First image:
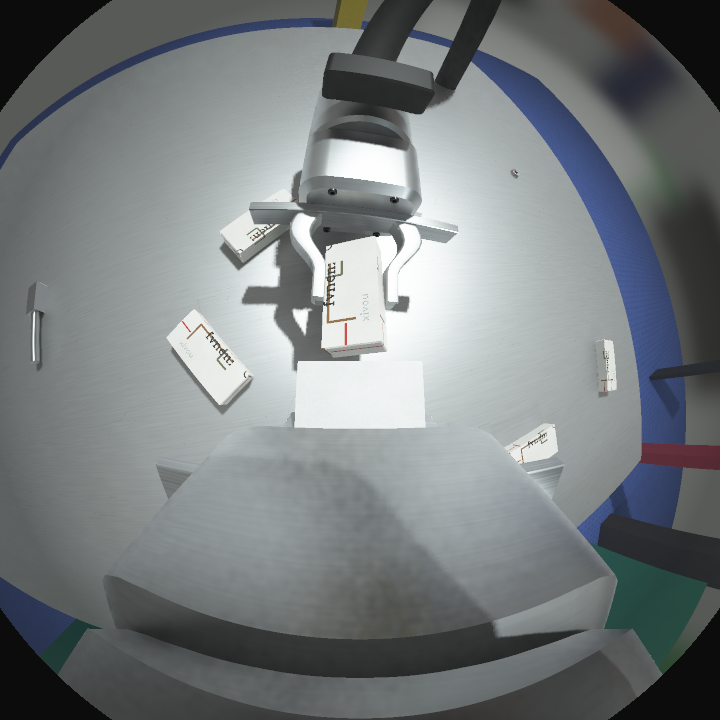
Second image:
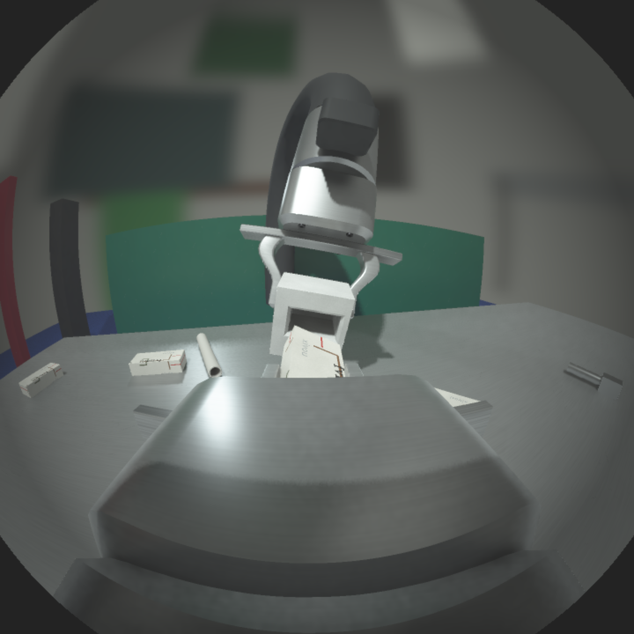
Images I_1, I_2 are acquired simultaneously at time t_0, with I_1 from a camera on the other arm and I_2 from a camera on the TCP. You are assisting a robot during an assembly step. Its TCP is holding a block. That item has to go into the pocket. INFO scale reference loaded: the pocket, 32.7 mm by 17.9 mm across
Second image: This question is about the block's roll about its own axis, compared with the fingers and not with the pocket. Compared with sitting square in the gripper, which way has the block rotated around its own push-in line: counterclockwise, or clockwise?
It has rotated clockwise, by 27 degrees.
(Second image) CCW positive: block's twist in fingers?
-27°
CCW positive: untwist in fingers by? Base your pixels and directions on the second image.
+27°
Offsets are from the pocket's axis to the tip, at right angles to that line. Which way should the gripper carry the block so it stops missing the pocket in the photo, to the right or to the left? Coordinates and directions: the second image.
It should carry it to the right.
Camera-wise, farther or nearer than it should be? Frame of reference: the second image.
Farther
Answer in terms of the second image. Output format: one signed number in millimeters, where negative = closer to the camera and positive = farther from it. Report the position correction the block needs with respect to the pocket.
-6
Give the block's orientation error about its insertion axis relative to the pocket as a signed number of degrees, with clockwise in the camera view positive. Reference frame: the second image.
17°
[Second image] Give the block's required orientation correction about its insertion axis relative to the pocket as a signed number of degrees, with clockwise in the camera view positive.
-17°
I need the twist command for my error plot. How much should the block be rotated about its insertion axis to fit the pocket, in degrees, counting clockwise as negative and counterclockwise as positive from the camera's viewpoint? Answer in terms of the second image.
17°
